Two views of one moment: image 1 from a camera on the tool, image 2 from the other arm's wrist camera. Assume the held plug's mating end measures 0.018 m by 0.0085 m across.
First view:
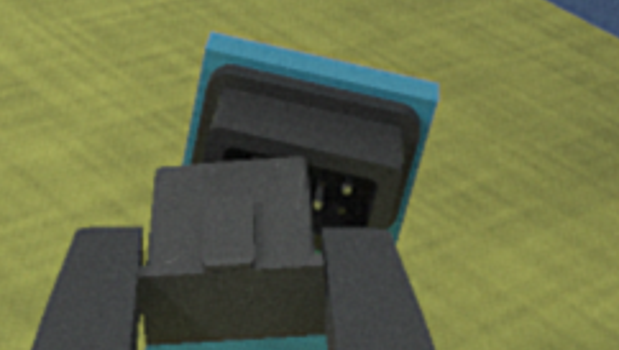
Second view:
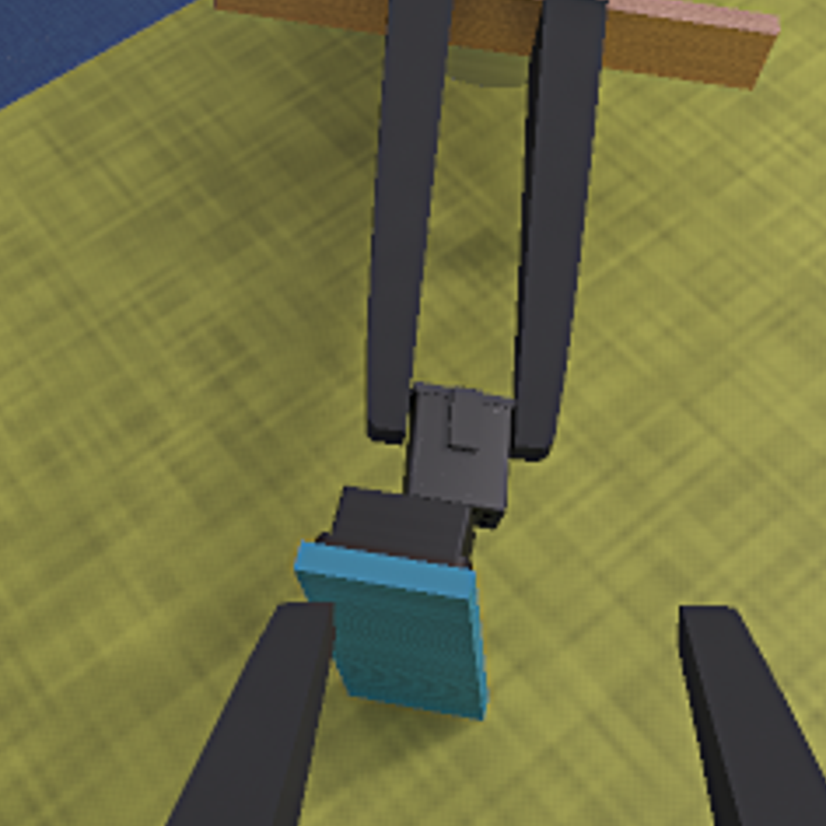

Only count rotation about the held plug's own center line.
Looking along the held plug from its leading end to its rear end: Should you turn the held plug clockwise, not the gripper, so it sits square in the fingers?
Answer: no

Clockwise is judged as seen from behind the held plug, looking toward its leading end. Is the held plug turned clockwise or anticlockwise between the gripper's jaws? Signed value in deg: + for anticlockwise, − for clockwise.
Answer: 5
